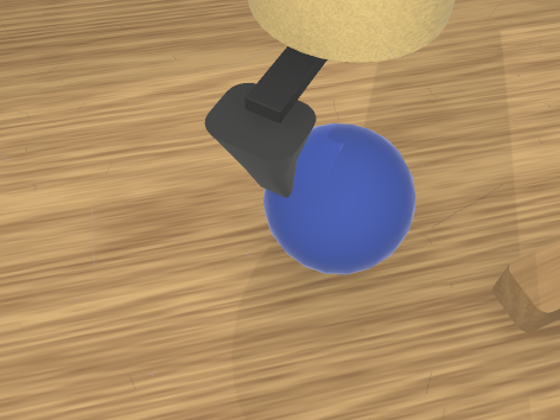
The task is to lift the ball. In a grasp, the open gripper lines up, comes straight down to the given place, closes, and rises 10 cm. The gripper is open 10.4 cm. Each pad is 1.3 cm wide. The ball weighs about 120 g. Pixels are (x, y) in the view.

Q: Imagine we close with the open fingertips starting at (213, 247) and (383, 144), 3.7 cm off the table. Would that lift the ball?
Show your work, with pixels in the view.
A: Way in: clear.
The fingers overlap it by 3.5 cm from their tips.
Width at the pads: 6.8 cm
Once gripped, the pads press on it about 20° from head-on.
Weight: about 120 g
Center of mass: (338, 198), 1.2 cm horizontally from the middle of where it's gripped
The pads can hold that.
Answer: Yes.
